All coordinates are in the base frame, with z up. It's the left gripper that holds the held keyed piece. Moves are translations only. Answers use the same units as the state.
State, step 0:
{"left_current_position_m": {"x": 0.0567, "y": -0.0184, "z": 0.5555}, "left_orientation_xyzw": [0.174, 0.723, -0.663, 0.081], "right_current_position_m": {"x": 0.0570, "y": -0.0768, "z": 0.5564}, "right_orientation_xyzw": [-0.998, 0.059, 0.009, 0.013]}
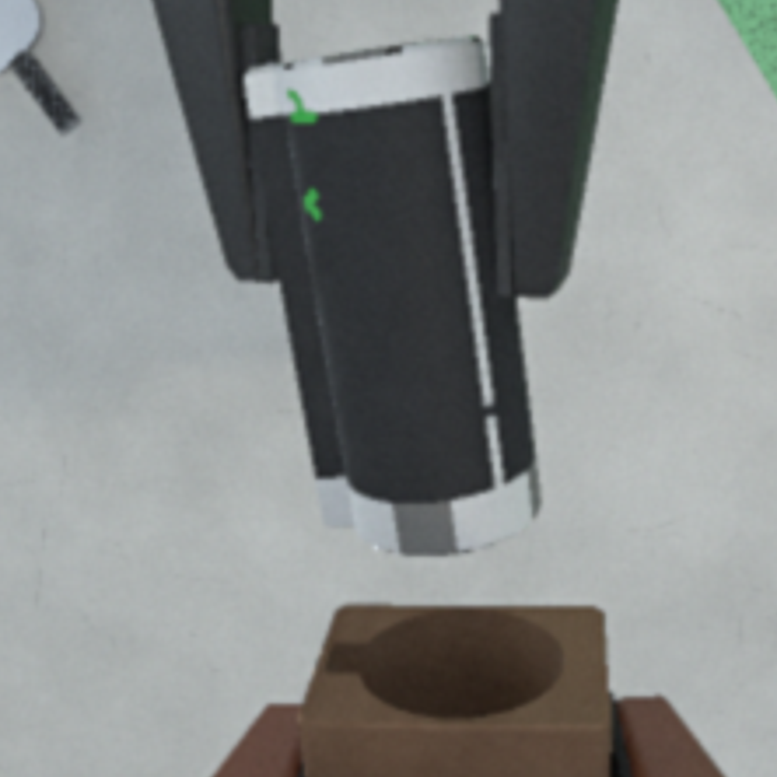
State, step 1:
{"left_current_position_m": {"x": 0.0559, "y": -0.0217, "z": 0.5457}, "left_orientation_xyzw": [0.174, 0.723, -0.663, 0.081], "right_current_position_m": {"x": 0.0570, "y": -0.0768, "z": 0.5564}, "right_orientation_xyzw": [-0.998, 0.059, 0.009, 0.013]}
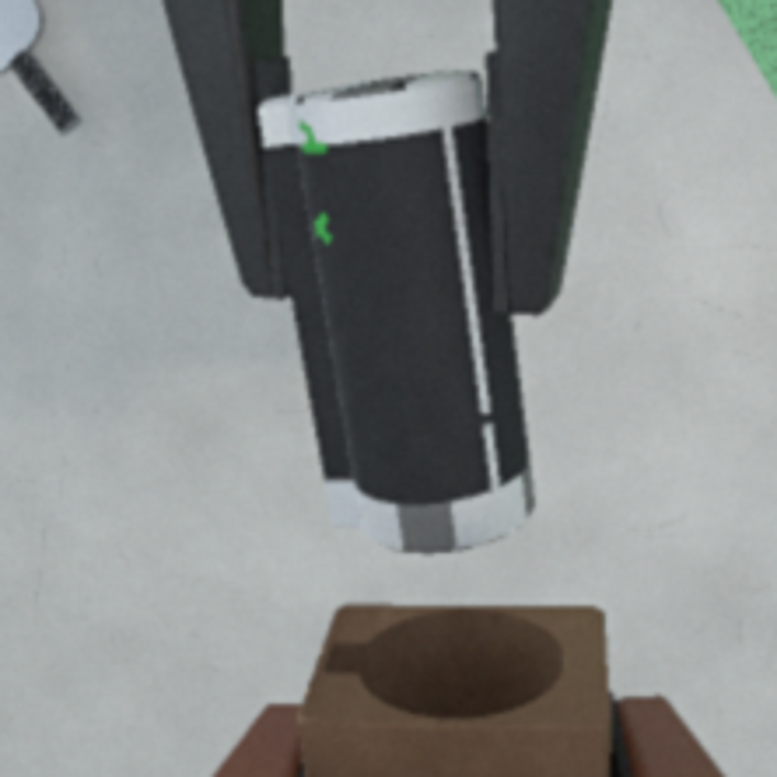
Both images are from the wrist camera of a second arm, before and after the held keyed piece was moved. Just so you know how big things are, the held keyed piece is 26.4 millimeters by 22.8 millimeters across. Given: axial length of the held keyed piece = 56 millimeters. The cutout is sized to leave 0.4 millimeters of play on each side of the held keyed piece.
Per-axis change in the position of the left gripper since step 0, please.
{"x": -0.0008, "y": -0.0033, "z": -0.0098}
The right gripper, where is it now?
{"x": 0.0570, "y": -0.0768, "z": 0.5564}
